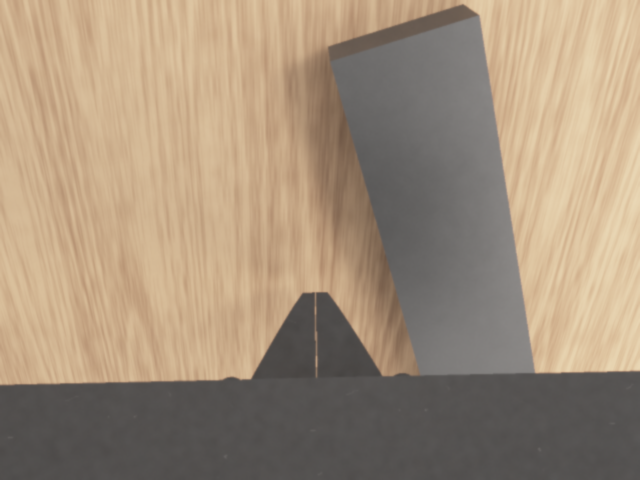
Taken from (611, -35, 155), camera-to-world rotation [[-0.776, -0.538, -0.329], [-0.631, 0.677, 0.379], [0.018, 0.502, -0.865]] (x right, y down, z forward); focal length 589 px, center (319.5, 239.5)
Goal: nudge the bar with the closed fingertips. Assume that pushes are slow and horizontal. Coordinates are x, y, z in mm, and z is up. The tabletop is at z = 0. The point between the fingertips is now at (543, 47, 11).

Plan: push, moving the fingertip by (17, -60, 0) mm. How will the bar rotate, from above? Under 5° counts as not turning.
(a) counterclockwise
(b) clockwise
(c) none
b

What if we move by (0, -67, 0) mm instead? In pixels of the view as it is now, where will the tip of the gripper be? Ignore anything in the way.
(478, 139)

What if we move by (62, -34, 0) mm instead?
(206, 90)

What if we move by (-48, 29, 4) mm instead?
(371, 435)
